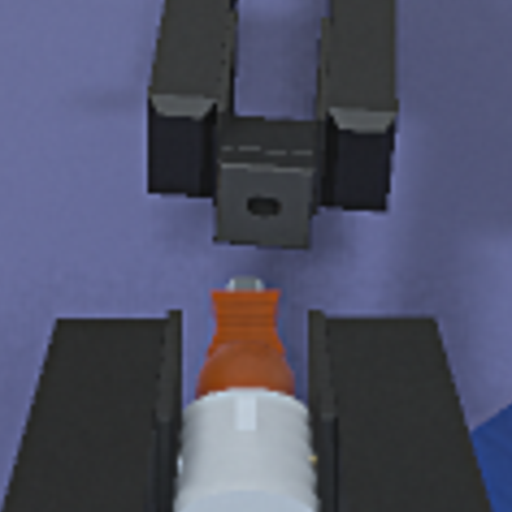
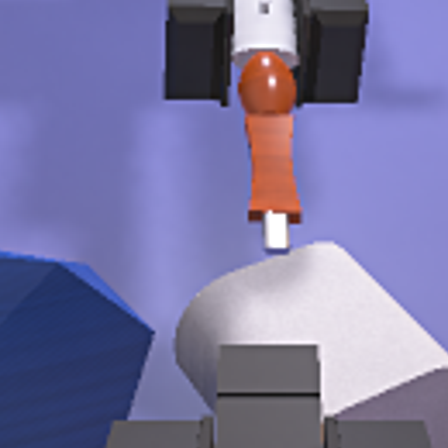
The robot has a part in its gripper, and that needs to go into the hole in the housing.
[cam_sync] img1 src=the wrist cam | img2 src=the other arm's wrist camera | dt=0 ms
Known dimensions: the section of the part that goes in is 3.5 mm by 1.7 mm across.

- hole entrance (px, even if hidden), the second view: (268, 369)
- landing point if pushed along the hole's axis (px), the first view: (253, 225)
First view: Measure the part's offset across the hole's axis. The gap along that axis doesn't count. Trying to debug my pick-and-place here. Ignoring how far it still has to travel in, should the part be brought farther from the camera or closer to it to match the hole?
Closer
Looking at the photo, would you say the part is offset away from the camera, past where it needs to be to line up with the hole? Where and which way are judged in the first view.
Yes
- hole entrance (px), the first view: (263, 207)
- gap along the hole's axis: 20 mm
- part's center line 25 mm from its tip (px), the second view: (268, 113)
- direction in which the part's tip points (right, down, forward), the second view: [0.04, 0.57, -0.82]
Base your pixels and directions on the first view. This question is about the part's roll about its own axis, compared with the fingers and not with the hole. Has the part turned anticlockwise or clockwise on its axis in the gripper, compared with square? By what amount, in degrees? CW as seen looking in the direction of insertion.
Unclear from this view: somewhere between 5 degrees clockwise and 29 degrees anticlockwise. A closer look or another angle would help.
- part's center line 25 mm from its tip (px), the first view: (245, 369)
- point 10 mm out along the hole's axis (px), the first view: (260, 234)
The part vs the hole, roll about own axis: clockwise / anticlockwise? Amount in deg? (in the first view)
Unclear from this view: somewhere between 7 degrees clockwise and 27 degrees anticlockwise. I'd look again from closer, or from another side.
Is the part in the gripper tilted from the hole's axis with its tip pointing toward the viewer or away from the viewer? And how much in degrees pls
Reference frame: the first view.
away, 3 degrees
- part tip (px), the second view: (277, 250)
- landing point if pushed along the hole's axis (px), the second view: (278, 381)
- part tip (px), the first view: (245, 285)
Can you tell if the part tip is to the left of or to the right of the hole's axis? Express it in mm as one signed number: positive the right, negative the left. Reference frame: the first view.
-1
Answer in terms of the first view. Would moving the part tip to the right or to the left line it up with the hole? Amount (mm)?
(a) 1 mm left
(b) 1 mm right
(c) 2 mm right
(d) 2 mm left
b
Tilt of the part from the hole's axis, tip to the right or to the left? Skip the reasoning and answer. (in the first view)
left
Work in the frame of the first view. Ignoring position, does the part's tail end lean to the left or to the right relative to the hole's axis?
right
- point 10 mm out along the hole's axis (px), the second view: (268, 300)
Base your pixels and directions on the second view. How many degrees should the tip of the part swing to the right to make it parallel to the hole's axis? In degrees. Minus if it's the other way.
-3
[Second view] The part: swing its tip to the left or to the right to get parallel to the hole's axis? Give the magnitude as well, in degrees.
left, 3 degrees
